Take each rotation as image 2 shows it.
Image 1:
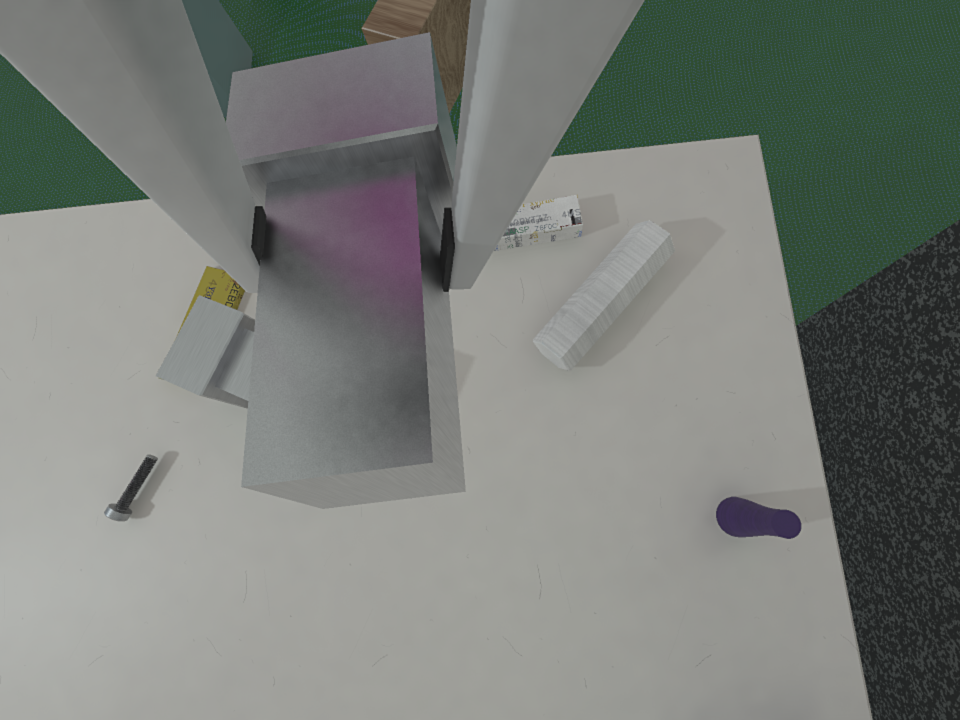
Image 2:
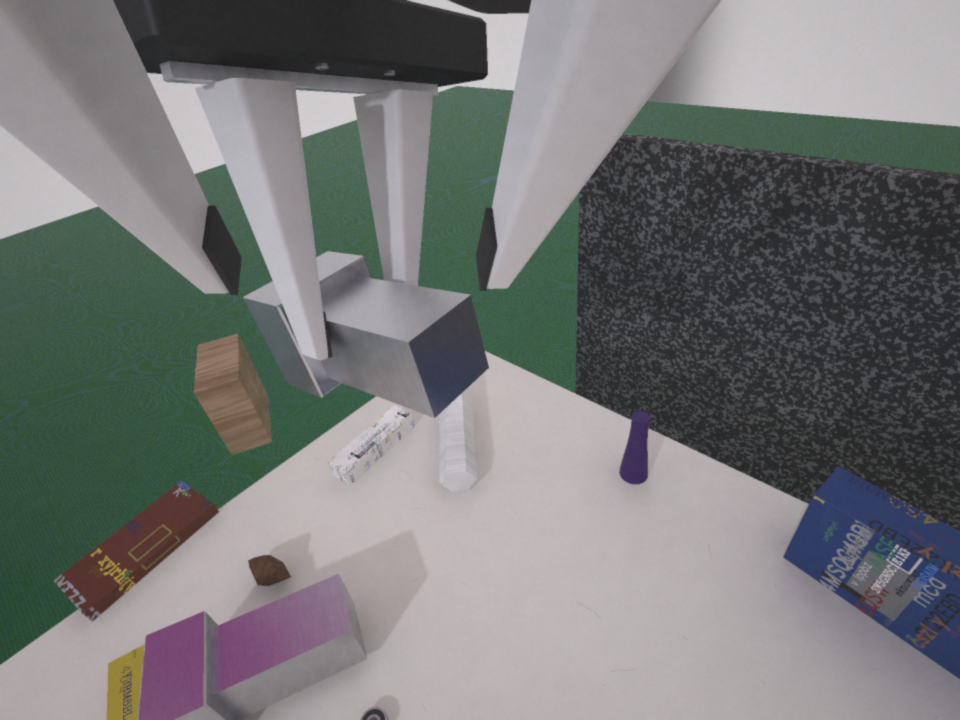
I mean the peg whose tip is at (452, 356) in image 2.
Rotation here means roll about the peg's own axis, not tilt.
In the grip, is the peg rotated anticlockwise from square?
Yes
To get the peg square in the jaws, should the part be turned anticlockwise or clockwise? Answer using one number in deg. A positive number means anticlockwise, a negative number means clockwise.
-15.1
